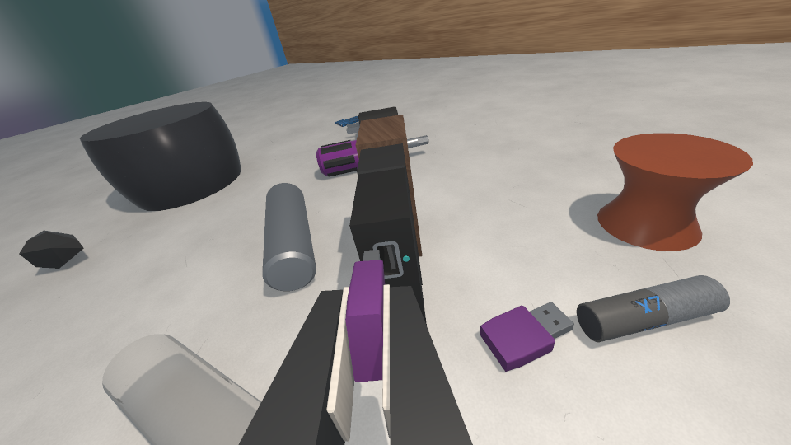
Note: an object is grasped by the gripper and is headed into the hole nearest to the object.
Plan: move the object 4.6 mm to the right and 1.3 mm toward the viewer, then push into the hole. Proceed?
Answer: No. Swing the object's tail end 15° away from the viewer, pivoting on its leading end. Turn it 6° anticlockwise, as seen from its tail end. Then make that move, and slide it straight in.

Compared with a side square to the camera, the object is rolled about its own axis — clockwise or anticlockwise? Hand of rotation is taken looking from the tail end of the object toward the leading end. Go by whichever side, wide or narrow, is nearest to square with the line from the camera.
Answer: anticlockwise

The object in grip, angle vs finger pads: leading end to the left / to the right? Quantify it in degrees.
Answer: 1° left
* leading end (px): (373, 267)
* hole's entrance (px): (388, 260)
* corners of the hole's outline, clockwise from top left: (376, 246), (393, 244), (399, 273), (384, 276)
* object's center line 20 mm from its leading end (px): (370, 309)
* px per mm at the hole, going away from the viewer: 2.4
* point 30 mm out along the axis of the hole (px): (389, 353)
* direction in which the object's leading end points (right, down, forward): [-0.05, -0.35, 0.94]
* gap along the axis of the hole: 1.7 mm
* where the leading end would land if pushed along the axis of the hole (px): (373, 263)
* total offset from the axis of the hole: 4.8 mm
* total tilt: 15°
